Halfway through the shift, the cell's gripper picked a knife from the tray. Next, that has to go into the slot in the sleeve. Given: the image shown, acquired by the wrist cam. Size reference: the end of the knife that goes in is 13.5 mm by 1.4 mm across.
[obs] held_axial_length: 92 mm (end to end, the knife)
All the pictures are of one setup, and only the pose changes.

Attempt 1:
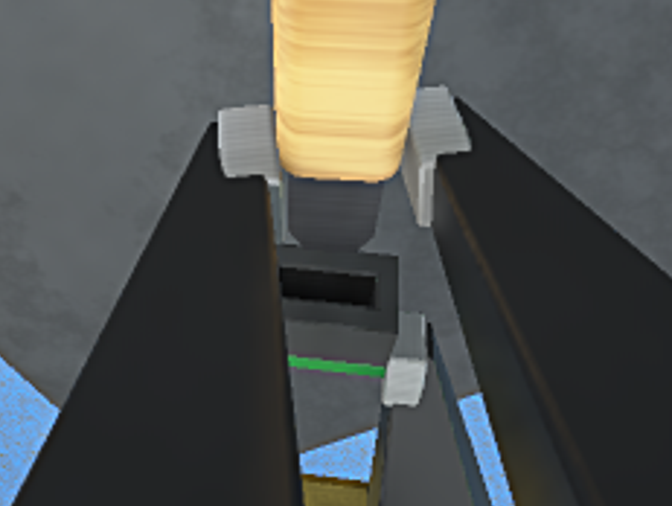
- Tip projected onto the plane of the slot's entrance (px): (327, 272)
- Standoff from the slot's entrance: 11.1 mm

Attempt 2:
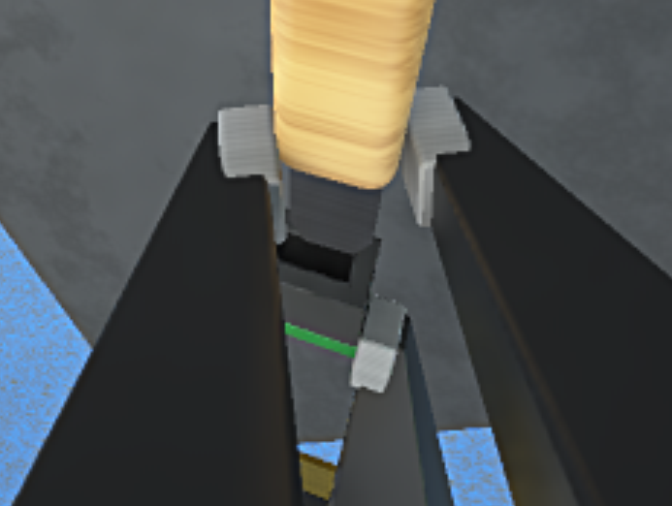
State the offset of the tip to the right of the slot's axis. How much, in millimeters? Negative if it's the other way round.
4.1
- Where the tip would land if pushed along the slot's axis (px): (327, 265)
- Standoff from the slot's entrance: 9.5 mm

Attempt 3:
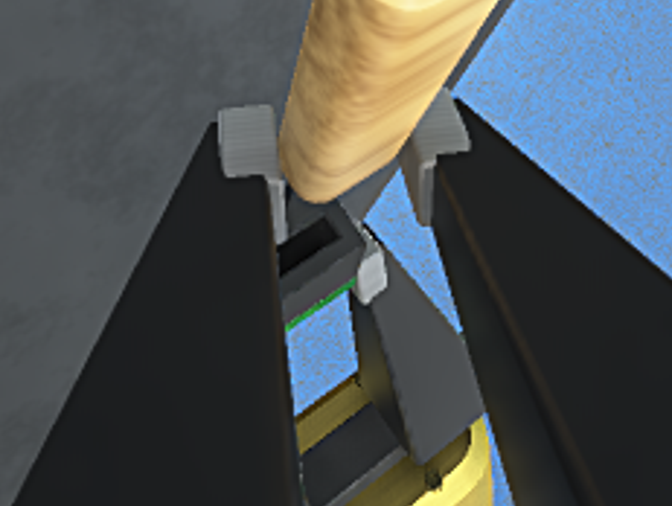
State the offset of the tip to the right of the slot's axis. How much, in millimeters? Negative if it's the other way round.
1.2
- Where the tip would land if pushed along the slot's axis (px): (301, 254)
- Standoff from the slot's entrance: 21.6 mm

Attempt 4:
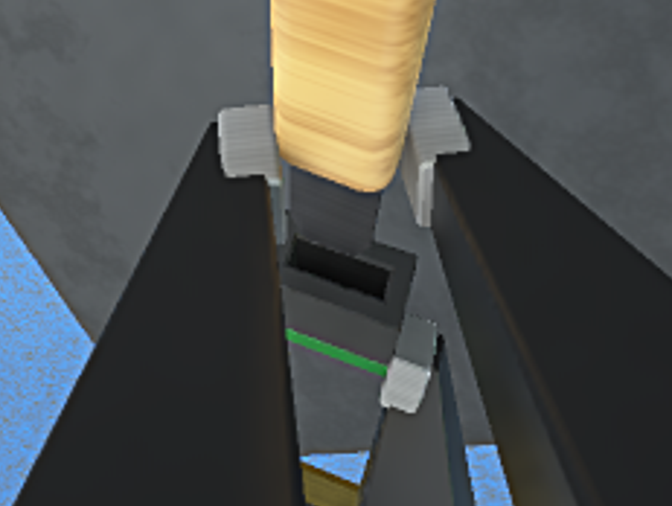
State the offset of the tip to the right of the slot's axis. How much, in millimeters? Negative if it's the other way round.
-2.0
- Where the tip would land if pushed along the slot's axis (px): (328, 260)
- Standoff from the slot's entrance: 6.9 mm
